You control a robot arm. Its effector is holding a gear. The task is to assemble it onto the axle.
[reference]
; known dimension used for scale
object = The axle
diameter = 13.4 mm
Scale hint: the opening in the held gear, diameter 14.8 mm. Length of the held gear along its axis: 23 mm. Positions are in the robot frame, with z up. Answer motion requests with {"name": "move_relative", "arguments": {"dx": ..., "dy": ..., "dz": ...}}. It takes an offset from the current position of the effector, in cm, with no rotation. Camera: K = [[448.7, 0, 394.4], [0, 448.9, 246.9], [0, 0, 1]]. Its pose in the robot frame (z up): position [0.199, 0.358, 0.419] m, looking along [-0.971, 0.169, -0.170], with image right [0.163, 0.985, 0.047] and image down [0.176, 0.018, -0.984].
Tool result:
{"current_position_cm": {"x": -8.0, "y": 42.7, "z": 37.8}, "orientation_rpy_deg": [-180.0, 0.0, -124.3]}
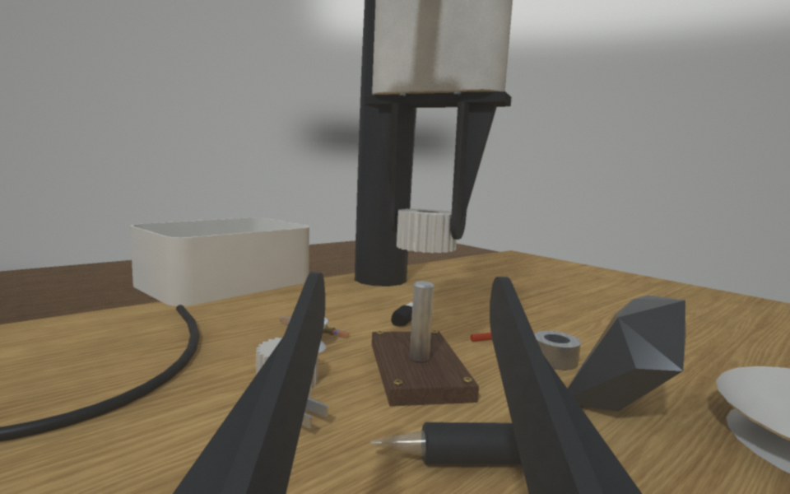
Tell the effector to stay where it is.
{"name": "move_relative", "arguments": {"dx": 0.0, "dy": 0.0, "dz": 0.0}}
